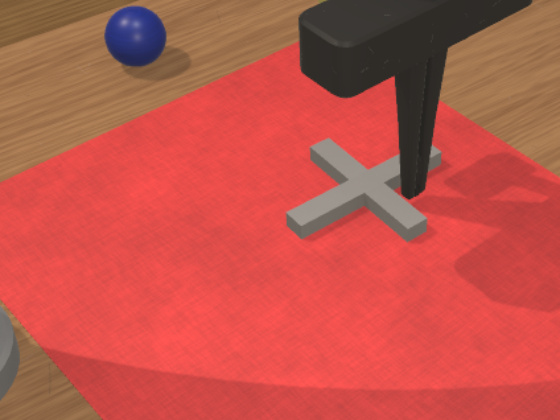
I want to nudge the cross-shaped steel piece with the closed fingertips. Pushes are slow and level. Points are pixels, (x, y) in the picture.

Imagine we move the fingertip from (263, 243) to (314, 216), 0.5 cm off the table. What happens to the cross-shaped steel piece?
It slides along with almost no turn.
